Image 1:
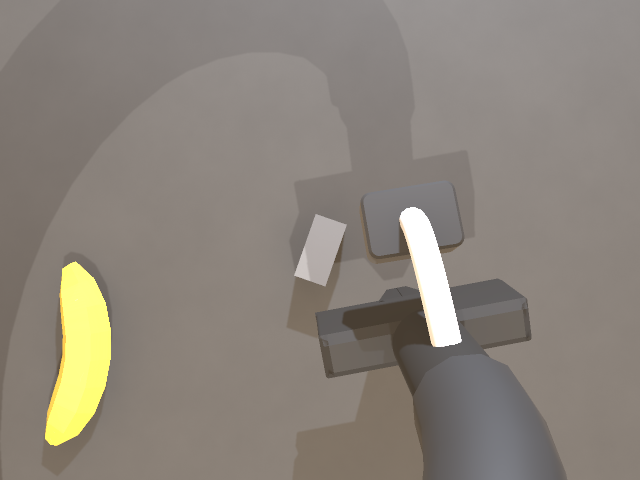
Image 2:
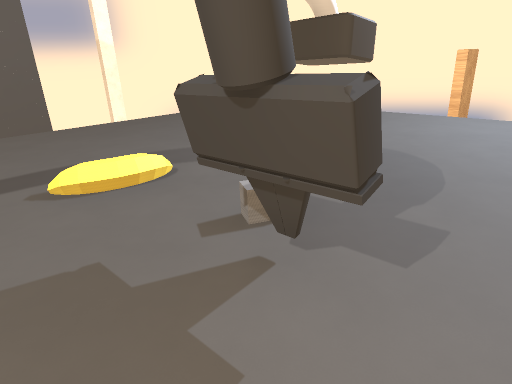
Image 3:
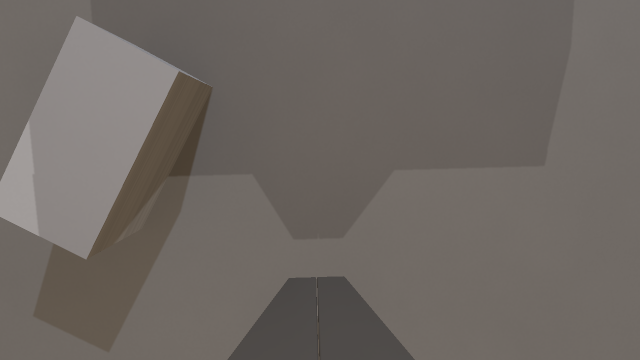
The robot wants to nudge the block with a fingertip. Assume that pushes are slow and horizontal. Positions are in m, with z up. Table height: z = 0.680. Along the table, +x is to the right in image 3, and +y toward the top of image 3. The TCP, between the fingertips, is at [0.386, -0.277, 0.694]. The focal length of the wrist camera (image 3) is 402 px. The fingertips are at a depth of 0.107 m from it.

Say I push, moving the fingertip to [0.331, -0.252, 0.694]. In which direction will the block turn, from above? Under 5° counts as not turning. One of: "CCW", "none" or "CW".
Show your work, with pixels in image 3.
The push goes from [316, 284] to [101, 194].
In image 3, it goes mostly left.
The center of mass is at [114, 140].
The push's line passes below the center of mass.
Pushing left, below the center of mass, turns it clockwise.
Answer: CW
